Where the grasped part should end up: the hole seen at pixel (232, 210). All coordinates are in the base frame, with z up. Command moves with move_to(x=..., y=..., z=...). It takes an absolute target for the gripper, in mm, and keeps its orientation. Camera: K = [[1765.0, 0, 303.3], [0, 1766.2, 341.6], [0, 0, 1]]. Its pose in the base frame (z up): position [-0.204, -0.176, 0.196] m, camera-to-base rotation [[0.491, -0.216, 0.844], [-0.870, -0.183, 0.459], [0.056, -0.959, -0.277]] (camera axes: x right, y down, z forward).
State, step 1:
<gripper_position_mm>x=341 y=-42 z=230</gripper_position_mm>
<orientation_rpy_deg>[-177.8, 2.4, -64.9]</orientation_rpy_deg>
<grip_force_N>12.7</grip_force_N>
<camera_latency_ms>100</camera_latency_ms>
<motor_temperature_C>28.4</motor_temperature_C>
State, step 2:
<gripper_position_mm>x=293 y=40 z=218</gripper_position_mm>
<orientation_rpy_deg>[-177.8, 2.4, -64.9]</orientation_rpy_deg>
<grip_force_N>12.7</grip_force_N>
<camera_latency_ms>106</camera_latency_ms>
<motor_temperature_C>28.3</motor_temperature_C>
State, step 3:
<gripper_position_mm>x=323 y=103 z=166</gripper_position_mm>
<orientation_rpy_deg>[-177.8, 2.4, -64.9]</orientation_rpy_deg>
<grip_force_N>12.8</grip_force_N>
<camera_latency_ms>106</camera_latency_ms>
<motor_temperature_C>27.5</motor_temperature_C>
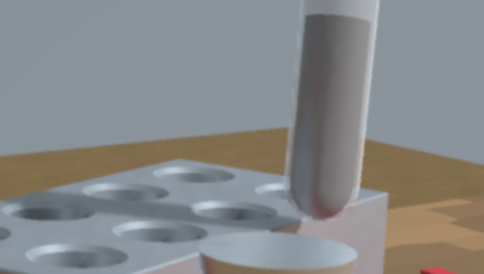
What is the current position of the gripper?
x=323 y=103 z=166
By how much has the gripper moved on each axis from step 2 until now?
x=30 y=63 z=-52
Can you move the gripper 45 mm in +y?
move_to(x=323, y=148, z=166)
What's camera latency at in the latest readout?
106 ms
